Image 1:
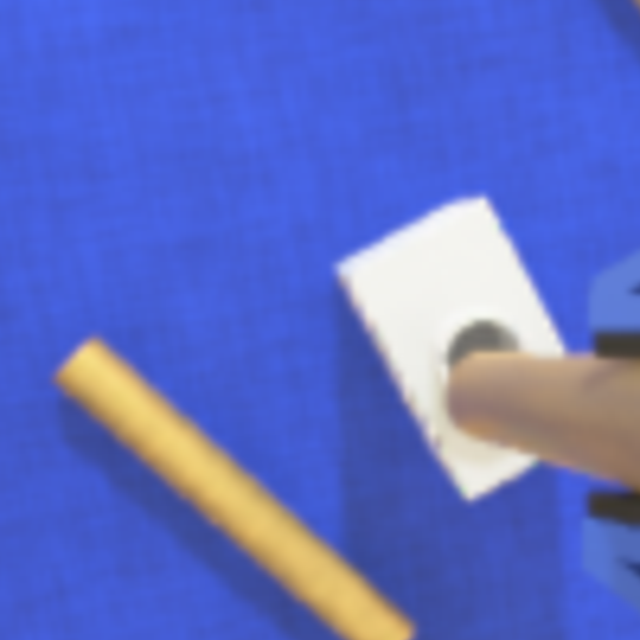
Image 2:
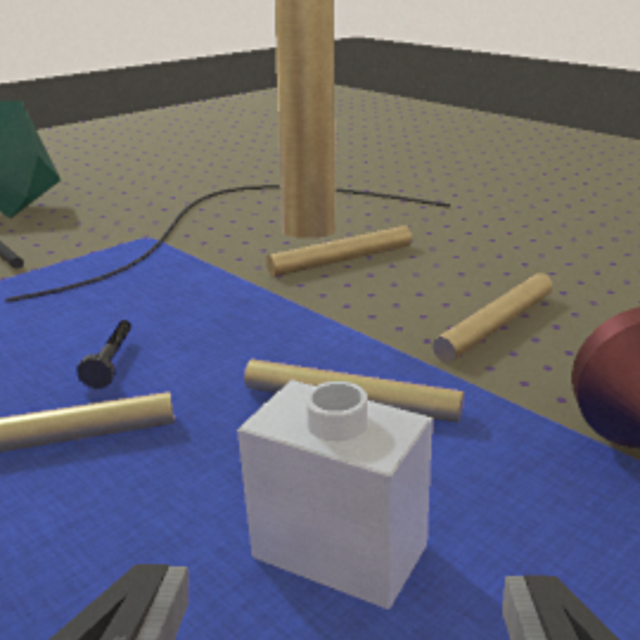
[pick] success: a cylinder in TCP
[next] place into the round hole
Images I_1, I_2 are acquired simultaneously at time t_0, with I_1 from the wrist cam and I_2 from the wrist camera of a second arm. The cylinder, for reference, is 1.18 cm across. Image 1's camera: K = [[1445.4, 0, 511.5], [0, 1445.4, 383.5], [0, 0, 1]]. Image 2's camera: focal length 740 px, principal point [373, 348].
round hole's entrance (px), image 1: [484, 358]
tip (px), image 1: [487, 396]
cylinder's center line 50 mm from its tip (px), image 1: [599, 415]
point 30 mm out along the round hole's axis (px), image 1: [514, 376]
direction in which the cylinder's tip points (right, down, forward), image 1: [-0.24, -0.03, 0.97]
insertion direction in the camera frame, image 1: [-0.16, -0.10, 0.98]
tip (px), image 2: [308, 231]
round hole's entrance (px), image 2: [336, 397]
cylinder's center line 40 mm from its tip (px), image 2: [305, 36]
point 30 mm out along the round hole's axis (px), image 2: [333, 292]
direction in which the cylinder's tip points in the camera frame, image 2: [-0.02, 0.92, 0.40]
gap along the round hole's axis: 47.1 mm
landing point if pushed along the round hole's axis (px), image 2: [316, 406]
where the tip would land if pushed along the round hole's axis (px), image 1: [445, 364]
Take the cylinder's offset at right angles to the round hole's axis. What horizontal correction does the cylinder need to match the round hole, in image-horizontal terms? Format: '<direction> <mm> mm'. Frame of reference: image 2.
right 5.1 mm
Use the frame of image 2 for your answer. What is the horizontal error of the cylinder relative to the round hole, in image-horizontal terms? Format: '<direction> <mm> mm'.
left 5.1 mm
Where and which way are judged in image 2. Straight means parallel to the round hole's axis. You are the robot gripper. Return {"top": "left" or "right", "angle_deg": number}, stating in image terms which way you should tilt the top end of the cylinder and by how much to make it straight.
{"top": "left", "angle_deg": 1.7}
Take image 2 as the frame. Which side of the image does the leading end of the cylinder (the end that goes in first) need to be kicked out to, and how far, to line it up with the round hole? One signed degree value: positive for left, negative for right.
-1.7°
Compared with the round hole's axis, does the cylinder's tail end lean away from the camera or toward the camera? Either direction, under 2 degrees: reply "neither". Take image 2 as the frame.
away
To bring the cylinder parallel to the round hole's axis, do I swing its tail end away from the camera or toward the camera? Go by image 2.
toward
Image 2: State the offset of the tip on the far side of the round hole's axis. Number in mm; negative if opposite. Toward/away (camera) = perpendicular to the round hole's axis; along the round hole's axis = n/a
-4.1
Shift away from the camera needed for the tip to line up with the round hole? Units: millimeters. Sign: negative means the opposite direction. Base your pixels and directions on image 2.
4.1
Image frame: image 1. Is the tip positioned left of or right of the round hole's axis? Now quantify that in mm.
left, 6.5 mm
